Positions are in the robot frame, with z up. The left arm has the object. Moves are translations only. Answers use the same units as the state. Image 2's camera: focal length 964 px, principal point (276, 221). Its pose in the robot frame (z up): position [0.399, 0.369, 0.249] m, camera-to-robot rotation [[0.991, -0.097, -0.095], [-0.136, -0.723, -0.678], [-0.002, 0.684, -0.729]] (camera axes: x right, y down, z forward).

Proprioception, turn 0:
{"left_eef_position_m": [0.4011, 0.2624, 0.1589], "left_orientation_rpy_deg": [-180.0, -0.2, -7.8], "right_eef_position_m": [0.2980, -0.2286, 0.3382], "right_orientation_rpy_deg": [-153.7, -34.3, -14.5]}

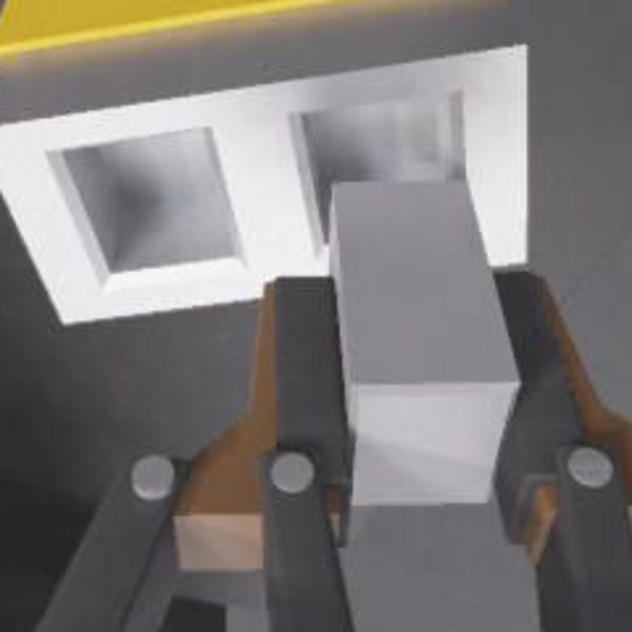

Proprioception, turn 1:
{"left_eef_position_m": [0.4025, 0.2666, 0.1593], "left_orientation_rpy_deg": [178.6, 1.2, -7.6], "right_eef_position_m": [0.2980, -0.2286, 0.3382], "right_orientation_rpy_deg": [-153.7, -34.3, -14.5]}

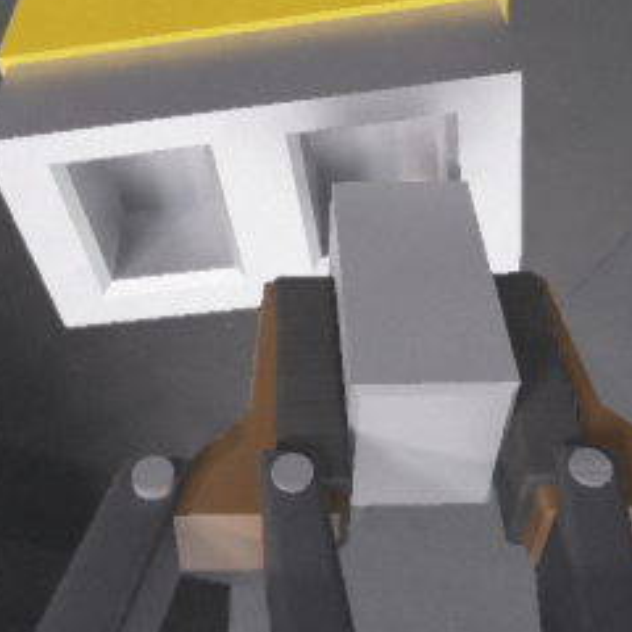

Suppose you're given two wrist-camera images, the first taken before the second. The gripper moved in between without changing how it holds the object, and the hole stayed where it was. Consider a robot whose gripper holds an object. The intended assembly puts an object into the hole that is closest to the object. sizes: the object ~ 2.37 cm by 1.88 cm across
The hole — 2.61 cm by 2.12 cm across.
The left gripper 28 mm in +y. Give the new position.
[0.4025, 0.2946, 0.1593]

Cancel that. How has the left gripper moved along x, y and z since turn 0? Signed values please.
[0.0014, 0.0042, 0.0004]
